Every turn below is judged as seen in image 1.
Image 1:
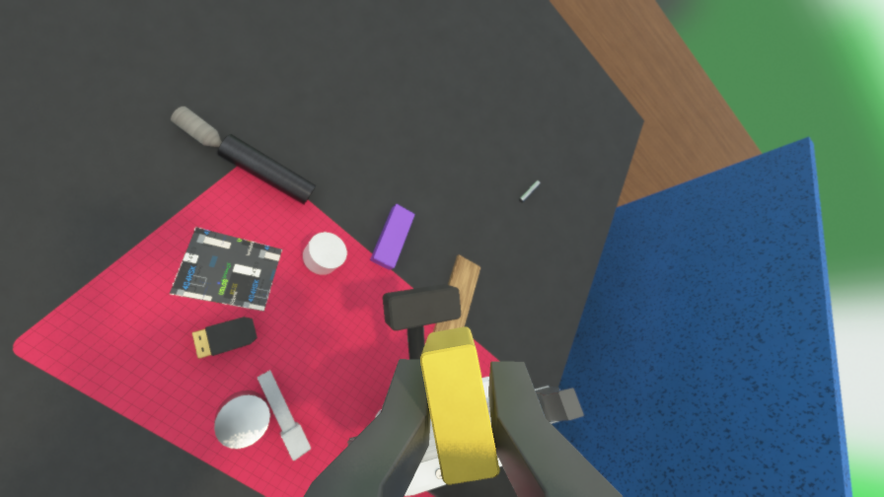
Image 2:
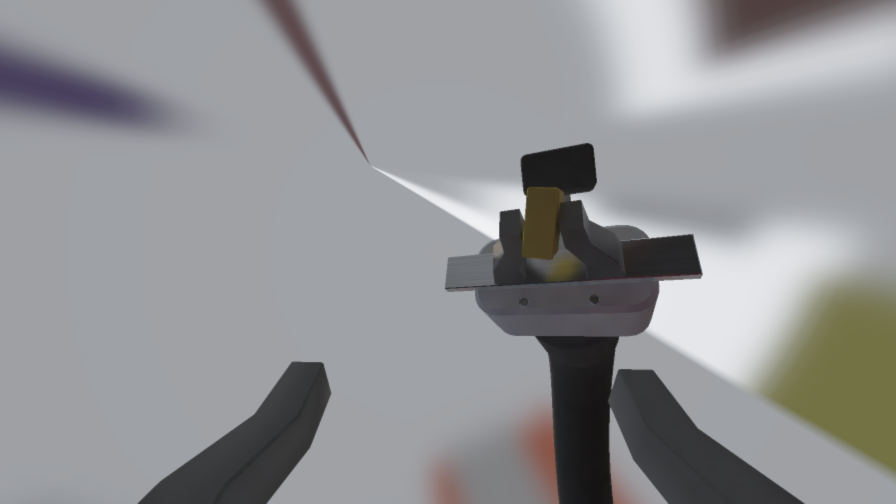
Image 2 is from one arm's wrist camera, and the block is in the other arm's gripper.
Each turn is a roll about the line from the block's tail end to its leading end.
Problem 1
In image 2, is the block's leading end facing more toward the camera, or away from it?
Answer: Toward
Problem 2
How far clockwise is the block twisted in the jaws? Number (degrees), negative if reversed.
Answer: -11
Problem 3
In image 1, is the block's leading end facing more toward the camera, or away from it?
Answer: Away
